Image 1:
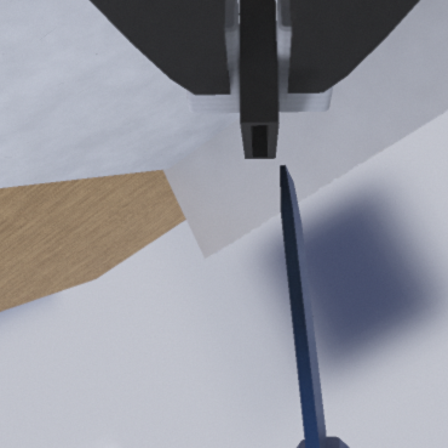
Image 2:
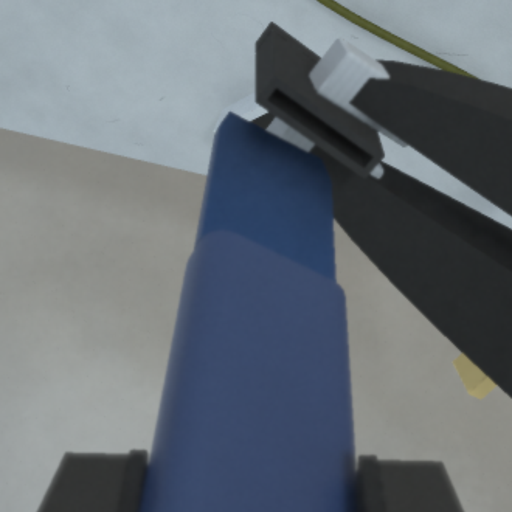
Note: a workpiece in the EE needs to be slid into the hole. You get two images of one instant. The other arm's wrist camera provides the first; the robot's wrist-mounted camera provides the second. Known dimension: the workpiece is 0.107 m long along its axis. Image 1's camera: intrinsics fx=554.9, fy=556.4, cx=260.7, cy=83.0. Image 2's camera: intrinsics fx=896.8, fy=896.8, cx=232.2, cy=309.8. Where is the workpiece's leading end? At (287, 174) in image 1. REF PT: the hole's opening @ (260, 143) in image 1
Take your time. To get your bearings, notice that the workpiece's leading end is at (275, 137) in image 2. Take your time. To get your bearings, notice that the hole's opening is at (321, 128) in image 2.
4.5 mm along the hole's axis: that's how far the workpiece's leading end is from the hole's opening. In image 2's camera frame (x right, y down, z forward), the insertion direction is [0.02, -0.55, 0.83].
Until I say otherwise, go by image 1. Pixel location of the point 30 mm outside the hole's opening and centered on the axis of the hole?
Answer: (263, 325)

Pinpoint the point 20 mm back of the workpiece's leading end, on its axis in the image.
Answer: (300, 287)

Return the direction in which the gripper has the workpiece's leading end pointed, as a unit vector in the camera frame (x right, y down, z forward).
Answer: [-0.09, -0.94, 0.34]

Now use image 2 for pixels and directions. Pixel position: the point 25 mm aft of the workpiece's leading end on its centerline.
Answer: (271, 206)

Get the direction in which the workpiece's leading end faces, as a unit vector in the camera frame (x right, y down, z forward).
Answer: [0.06, -0.60, 0.80]

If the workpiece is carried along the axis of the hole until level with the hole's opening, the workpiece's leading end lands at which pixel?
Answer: (274, 128)

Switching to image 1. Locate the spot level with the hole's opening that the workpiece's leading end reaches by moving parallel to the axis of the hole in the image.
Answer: (286, 151)

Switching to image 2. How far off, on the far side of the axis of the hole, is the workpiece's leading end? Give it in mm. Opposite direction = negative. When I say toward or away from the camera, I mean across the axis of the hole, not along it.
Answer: -1

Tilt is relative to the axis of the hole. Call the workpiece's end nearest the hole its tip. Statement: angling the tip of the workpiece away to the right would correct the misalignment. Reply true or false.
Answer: false

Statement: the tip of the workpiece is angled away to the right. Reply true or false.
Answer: true

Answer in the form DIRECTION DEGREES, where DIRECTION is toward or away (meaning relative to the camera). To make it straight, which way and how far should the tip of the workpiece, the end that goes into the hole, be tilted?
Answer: away 3

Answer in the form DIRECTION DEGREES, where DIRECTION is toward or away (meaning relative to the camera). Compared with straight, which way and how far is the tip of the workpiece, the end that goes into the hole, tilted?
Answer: toward 3

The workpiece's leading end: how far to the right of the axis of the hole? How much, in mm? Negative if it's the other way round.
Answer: -9

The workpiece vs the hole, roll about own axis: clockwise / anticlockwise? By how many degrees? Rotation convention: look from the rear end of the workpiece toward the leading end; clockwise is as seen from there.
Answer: 7 degrees anticlockwise

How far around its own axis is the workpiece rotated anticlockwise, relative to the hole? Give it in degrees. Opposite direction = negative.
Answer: 7
